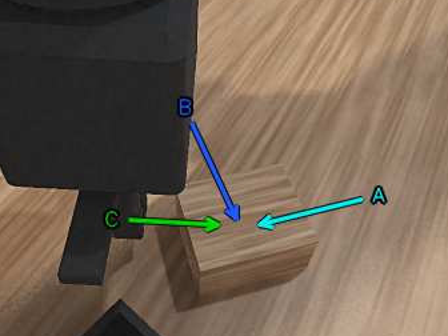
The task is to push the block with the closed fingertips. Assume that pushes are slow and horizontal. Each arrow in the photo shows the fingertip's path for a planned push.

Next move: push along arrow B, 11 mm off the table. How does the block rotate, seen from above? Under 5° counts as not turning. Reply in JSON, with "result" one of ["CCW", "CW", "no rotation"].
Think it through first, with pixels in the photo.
The push goes from (192, 123) to (236, 218).
In the photo, it goes mostly down.
The center of mass is at (241, 227).
The push's line passes through the center of mass.
Pushing down, through the center of mass, slides it with almost no turn.
Answer: {"result": "no rotation"}
